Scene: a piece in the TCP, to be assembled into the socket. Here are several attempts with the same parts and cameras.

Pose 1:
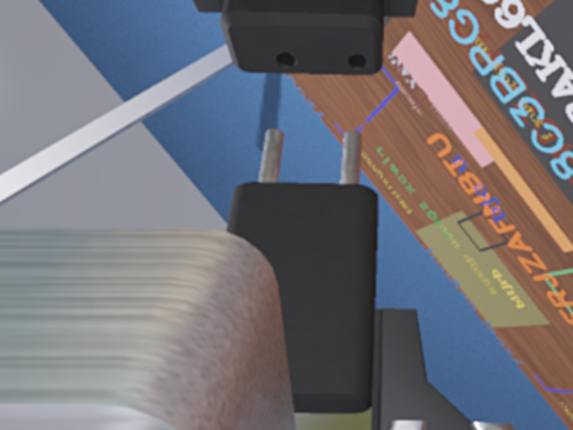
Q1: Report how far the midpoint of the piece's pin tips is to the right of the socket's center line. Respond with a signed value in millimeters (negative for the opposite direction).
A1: 0.0

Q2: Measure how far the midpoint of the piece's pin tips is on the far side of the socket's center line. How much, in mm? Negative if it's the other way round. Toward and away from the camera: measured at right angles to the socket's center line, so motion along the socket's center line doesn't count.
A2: 0.0

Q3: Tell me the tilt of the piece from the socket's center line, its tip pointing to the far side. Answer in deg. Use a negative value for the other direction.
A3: 0

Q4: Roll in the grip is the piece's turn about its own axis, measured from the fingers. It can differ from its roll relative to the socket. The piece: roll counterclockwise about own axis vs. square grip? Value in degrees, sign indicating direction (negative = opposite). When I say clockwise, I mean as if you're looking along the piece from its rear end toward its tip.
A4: 0
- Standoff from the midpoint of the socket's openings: 24.5 mm

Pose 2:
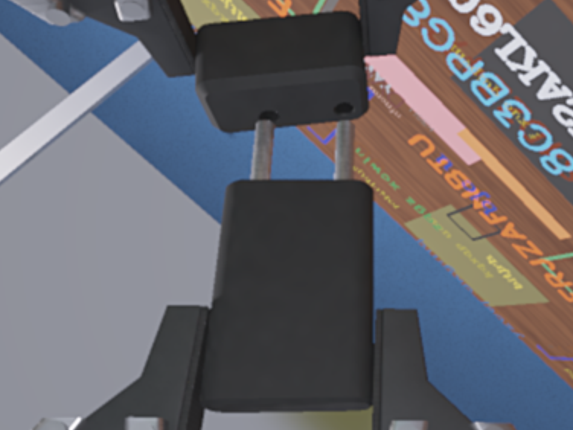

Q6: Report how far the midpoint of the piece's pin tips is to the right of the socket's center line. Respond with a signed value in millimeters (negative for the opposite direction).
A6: -0.5

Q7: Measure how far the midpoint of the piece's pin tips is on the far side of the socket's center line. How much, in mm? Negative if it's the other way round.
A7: -6.0

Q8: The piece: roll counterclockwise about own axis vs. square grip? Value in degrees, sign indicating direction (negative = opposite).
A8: 0
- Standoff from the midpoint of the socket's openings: 7.6 mm

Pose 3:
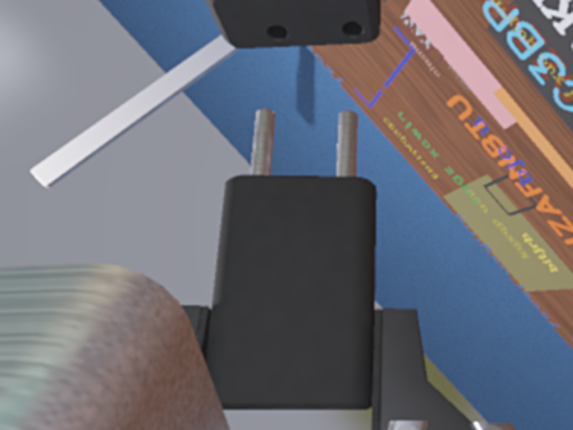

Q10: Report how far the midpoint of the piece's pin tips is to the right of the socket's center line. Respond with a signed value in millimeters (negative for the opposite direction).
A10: 0.0

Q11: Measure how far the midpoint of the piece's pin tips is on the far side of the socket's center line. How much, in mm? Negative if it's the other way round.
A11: -0.2

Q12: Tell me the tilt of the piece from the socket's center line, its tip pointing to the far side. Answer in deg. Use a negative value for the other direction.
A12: -6

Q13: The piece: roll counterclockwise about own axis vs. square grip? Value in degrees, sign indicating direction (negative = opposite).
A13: -1
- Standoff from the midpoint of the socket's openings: 25.1 mm

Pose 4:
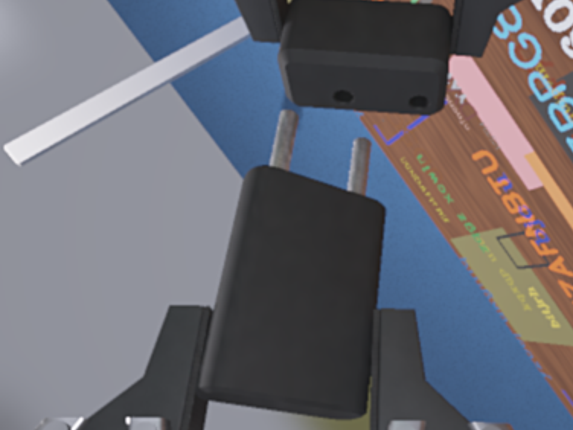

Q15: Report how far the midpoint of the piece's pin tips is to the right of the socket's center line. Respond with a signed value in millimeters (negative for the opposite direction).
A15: -12.1

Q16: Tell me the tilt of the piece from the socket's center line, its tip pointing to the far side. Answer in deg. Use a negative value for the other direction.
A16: 0

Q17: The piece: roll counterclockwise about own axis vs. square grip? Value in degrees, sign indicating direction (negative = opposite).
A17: -27
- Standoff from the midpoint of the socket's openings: 10.2 mm

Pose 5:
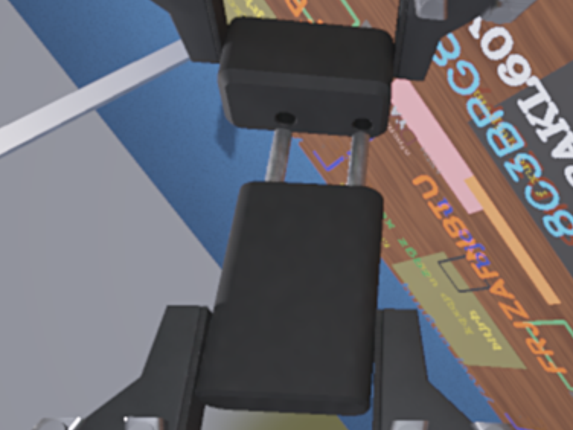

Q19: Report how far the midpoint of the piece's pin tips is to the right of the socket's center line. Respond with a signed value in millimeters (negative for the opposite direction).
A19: -0.2

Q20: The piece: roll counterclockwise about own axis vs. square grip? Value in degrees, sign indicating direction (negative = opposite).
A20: 0
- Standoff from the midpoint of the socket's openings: 3.7 mm

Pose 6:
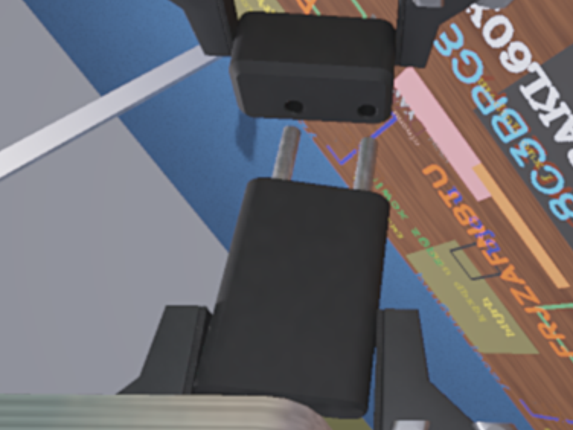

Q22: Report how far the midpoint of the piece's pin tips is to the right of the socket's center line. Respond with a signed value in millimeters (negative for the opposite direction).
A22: 0.7

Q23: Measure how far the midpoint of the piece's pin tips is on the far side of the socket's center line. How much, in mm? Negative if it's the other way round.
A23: -4.0

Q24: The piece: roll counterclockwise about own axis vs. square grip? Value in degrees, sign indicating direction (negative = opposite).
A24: -6
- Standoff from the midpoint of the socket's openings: 11.6 mm

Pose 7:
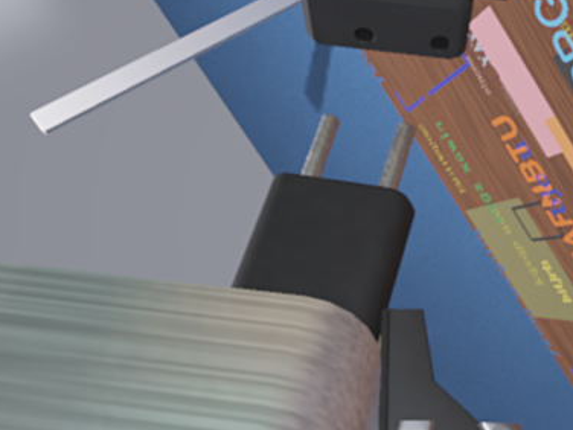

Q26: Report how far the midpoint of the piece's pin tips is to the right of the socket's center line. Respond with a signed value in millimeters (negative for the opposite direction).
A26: -4.4

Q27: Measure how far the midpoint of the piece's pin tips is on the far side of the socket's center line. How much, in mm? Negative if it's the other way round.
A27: 2.3

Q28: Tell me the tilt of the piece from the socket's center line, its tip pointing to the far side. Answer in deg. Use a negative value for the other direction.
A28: -6

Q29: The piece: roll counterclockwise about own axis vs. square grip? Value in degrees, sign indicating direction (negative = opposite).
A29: 15
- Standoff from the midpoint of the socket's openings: 24.3 mm

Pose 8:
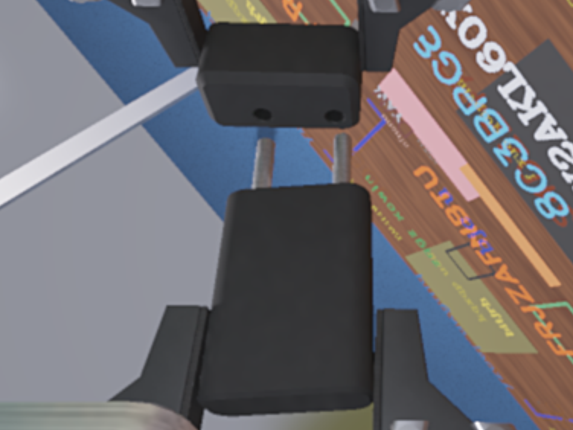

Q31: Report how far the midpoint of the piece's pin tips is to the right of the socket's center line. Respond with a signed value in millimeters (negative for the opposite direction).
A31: 2.2

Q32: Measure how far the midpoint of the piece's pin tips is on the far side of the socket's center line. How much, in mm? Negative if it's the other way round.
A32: -5.3

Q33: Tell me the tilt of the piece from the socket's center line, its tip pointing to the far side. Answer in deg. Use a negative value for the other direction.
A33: 3

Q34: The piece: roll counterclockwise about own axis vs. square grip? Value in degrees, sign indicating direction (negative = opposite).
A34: 4
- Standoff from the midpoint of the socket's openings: 11.6 mm
